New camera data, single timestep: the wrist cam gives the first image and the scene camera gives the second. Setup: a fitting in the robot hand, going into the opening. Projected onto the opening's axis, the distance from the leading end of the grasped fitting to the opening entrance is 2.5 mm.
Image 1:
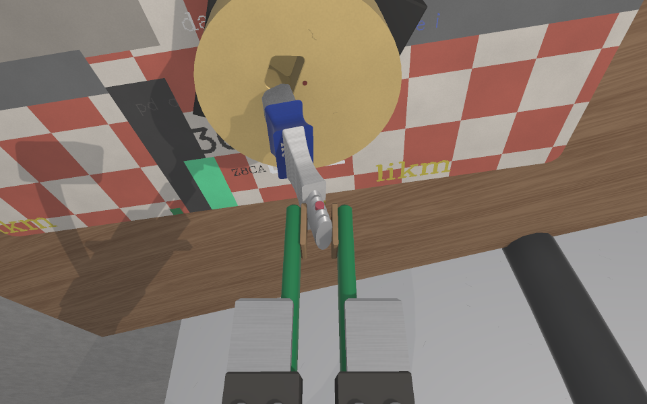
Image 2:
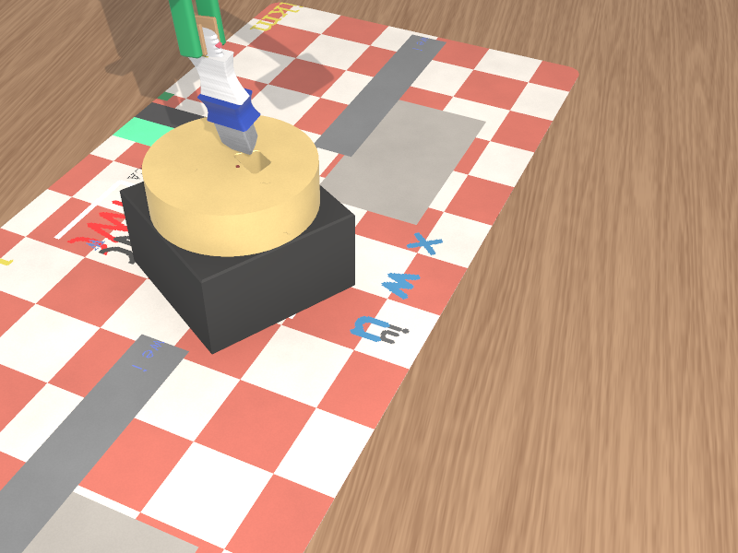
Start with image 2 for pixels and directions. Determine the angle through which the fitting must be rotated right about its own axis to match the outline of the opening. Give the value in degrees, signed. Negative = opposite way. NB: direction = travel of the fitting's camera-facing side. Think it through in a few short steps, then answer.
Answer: Across its tip, its midline runs from (240, 151) to (249, 141)
Matched to the opening, that would run from (238, 150) to (251, 142)
So it's rolled about 21° right
=> -21
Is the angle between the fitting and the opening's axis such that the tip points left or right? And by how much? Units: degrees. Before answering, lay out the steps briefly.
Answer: Tip at (245, 146)
50 mm back along its center line: (214, 68)
If it were straight, that would be at (236, 57)
The difference has a component of 22.9 px left
At about 2.17 px/mm, that's 22.9 / 2.17 = 10.6 mm
Its rear end leans asin(10.6 / 50) = 12° that way, so its tip points right
=> right, 12°
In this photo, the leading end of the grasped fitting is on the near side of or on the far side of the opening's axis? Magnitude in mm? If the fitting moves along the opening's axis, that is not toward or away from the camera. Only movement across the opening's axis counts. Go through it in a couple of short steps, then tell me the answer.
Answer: Image 2: tip at (245, 146), opening at (254, 160)
Image 1: tip at (274, 98), opening at (282, 75)
Let g be the gap along the axis, d the offset away from image 2's camera, and s the offset to the right in image 2
s ≈ -4.0 mm
In image 2 it looks 7.2 mm out along the axis: 0.82 g + 0.57 d = 7.2
In image 1 it looks -3.4 mm across the axis (right is positive): -0.7 d - 0.72 s = -3.4
Solving: g = 2.5 mm, d = 9.0 mm
=> far side, 9.0 mm
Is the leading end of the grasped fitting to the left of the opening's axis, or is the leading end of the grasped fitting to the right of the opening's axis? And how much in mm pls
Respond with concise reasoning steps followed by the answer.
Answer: Tip at (245, 146), opening at (254, 160)
Gap along the axis ≈ 2.5 mm
Pushed straight in, it lands at (245, 150)
Its miss has a component of 7.9 px left
Scale that way ≈ 2.0 px/mm
Offset = 7.9 / 2.0 = 4.0 mm
=> left, 4.0 mm
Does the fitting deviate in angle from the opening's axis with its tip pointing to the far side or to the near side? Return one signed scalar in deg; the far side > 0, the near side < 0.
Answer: +7
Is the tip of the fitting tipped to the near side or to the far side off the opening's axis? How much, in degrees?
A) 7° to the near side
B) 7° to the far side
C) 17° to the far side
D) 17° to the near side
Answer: B
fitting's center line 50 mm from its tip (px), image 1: (306, 186)
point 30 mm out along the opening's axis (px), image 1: (282, 118)
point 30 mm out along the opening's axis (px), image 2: (249, 108)
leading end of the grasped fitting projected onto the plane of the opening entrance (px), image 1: (274, 95)
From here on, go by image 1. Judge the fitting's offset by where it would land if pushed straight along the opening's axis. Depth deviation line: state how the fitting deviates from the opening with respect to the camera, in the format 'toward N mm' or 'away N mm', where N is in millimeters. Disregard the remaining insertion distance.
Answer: away 9.2 mm
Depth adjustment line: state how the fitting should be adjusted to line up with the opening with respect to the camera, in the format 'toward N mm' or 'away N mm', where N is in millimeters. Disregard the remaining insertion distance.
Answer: toward 9.2 mm
